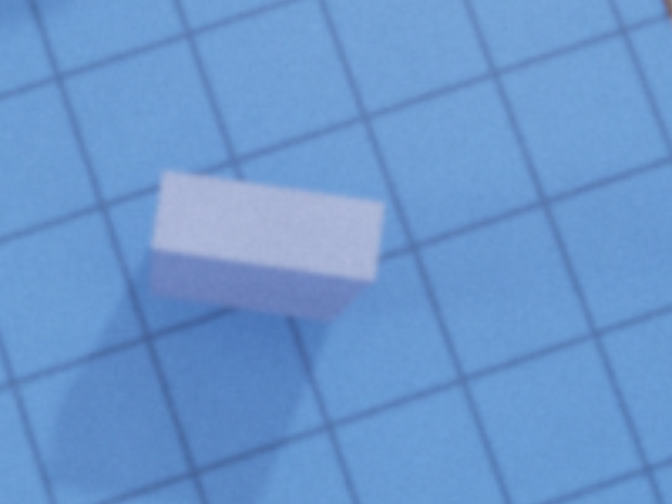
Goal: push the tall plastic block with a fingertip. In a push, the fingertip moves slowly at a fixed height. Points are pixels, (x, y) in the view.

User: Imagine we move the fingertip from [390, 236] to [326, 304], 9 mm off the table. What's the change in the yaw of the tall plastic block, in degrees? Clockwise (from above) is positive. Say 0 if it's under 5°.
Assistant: 9
